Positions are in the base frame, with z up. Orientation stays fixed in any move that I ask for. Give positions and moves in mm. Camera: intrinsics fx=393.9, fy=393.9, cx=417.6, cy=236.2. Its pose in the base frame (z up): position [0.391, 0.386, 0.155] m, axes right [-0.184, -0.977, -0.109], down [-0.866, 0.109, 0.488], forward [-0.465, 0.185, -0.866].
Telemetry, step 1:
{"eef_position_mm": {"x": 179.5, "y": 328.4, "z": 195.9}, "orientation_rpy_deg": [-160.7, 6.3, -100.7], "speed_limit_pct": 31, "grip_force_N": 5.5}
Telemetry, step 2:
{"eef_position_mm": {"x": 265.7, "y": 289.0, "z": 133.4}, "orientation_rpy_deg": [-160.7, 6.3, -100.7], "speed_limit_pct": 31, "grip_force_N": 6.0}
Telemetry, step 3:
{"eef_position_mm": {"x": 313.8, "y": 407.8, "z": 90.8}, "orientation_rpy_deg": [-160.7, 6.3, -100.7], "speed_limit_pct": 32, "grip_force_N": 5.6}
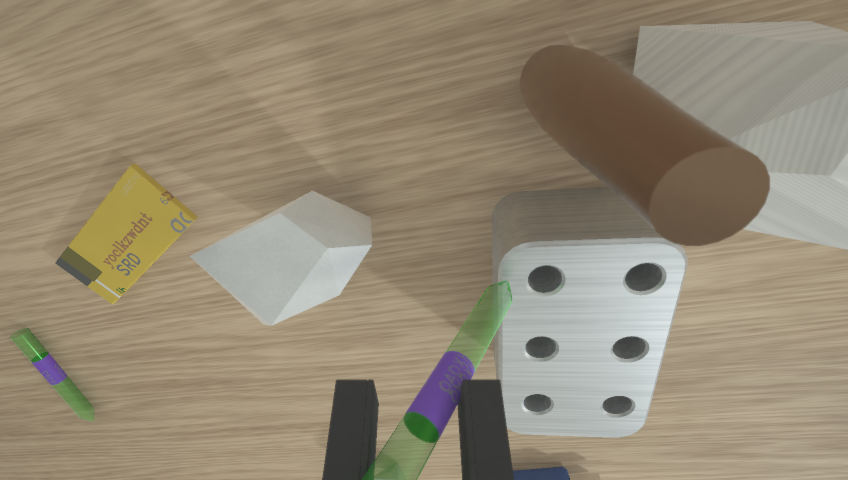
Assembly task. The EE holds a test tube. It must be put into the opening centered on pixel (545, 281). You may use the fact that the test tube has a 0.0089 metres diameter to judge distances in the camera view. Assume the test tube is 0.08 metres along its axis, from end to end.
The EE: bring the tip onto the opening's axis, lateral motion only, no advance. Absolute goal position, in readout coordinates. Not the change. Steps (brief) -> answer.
Now at {"x": 313.8, "y": 407.8, "z": 90.8}
Move by {"x": -2.0, "y": -12.9, "z": 0.0}
x: 313.8 - 2.0 = 311.8
y: 407.8 - 12.9 = 394.9
z: 90.8 + 0.0 = 90.8
=> {"x": 311.8, "y": 394.9, "z": 90.8}
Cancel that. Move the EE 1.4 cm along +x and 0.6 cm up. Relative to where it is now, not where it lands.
{"x": 14.0, "y": 0.0, "z": 6.0}
